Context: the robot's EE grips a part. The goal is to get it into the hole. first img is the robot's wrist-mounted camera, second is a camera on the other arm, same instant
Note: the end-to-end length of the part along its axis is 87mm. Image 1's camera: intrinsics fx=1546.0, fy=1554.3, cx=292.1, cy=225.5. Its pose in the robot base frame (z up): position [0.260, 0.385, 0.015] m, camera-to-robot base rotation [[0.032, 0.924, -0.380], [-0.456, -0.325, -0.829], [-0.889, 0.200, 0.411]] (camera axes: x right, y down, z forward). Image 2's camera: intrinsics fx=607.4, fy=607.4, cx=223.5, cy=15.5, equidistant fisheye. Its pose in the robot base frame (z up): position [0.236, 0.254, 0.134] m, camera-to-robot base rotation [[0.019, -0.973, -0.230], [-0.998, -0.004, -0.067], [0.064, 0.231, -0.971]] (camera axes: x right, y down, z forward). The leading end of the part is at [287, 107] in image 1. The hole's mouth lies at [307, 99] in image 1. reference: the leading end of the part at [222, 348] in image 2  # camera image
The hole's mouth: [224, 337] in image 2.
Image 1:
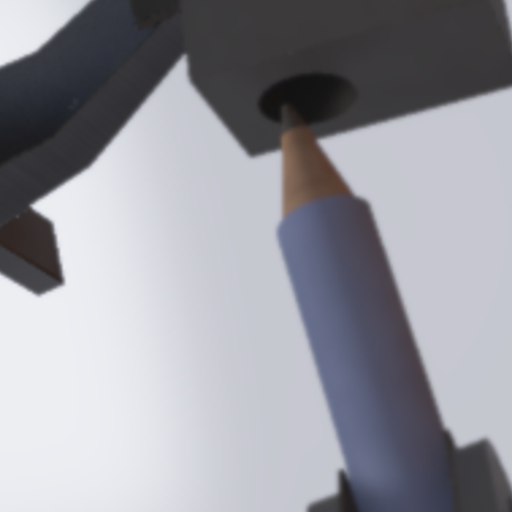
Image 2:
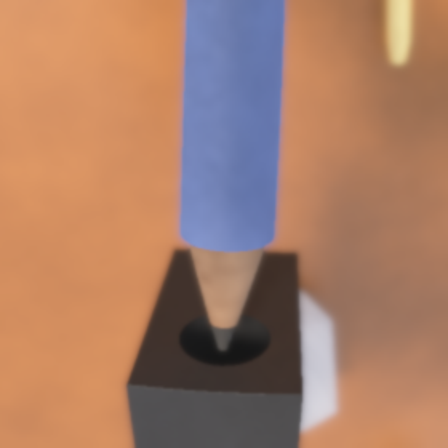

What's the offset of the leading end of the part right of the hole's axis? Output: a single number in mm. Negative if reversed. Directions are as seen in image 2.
-0.3
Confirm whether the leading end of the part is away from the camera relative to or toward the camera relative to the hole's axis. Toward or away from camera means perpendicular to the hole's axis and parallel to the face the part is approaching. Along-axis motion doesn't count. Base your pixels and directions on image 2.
toward
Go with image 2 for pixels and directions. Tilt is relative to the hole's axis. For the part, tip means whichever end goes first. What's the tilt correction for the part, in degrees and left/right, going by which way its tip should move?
2.7° right
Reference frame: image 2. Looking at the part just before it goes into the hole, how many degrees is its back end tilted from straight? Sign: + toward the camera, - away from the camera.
-8.3°
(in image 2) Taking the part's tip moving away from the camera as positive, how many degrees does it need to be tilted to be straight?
8.3°
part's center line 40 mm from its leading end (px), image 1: [395, 446]
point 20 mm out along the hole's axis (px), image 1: [331, 266]
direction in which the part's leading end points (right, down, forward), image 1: [-0.26, -0.86, 0.44]
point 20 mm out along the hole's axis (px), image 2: [222, 188]
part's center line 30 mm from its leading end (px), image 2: [232, 94]
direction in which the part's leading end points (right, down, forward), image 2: [-0.03, 1.00, -0.02]
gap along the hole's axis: 0.2 mm
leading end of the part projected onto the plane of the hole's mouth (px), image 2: [222, 349]
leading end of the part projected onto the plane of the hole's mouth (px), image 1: [287, 105]
